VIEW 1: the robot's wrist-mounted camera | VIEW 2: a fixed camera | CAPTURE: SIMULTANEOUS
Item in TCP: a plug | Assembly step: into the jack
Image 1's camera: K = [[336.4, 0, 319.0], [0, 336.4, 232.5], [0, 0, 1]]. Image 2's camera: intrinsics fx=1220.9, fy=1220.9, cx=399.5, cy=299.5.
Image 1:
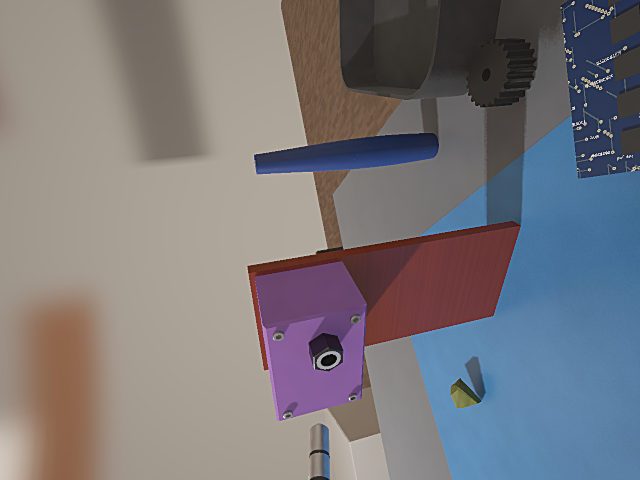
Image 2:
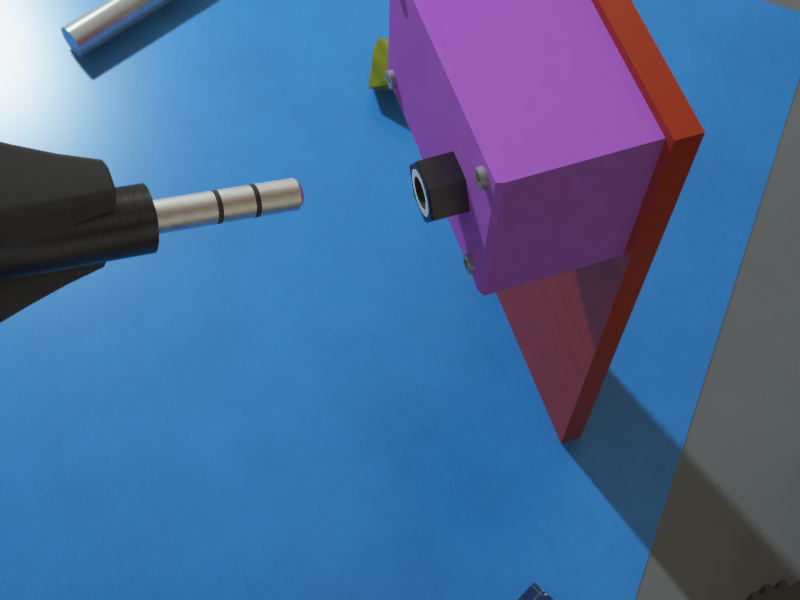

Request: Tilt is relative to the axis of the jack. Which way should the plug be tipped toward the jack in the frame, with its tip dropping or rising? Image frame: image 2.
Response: rising
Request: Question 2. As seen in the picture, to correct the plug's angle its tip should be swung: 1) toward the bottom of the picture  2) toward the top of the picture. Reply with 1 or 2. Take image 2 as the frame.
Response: 2
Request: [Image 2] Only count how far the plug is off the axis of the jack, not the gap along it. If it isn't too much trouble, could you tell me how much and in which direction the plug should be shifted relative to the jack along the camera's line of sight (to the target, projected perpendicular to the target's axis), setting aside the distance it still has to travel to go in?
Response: 9 mm away from the camera
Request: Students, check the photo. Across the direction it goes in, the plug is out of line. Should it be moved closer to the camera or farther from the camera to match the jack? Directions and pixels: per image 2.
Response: Farther
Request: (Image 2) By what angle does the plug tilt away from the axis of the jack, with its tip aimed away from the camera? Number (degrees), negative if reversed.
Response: +14
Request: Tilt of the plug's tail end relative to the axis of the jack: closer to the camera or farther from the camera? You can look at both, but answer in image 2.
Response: closer
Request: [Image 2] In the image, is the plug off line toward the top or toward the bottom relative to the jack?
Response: Toward the top
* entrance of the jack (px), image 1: [328, 360]
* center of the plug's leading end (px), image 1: [319, 427]
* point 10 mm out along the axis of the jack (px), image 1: [336, 381]
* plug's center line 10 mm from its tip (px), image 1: [319, 458]
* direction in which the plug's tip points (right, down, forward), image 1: [0.00, -0.44, 0.90]
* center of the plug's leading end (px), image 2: [299, 193]
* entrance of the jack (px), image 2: [420, 192]
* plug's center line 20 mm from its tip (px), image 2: [200, 209]
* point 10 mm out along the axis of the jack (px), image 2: [373, 205]
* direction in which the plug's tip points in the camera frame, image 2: [0.89, -0.19, 0.42]
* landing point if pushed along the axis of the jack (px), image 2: [421, 160]
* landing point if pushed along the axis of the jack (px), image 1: [303, 367]
